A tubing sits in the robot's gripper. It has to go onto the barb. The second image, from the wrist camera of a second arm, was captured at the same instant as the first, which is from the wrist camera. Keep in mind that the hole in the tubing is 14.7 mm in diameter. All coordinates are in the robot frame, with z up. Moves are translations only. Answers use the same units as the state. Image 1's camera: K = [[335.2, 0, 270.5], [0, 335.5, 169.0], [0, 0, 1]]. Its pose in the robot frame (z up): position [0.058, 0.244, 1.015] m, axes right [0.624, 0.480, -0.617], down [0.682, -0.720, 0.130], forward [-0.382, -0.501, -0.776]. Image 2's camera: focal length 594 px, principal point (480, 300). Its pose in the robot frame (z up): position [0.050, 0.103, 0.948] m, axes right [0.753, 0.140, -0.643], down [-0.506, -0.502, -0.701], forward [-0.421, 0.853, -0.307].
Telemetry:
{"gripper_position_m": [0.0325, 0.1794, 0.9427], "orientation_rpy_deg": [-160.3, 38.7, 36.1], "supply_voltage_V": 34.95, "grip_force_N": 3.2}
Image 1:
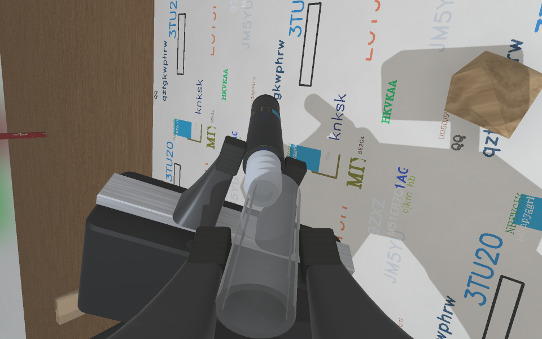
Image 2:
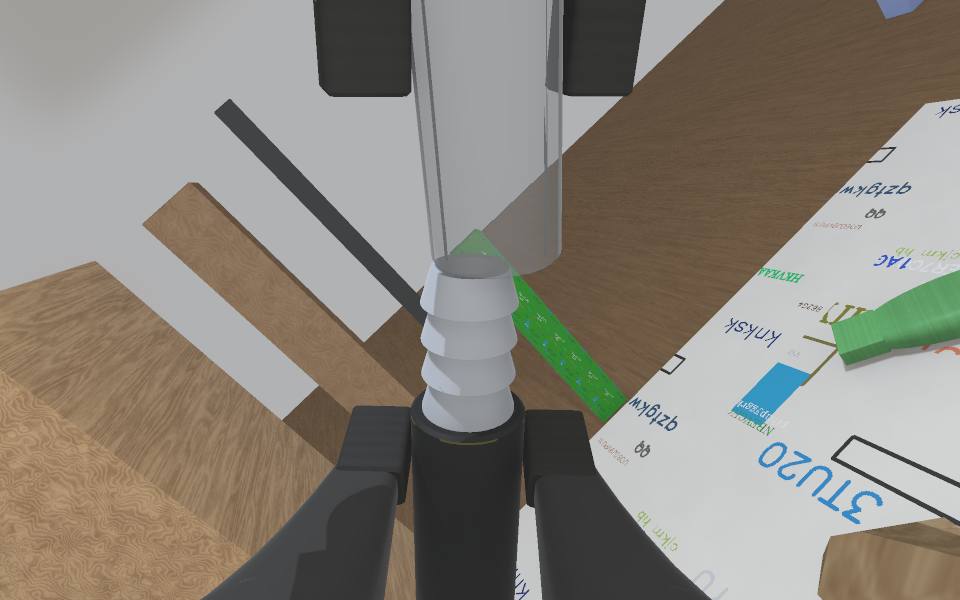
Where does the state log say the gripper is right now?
[0.0325, 0.1794, 0.9427]
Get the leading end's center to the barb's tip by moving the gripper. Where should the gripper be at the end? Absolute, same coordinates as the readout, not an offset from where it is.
[0.0292, 0.1768, 0.9440]
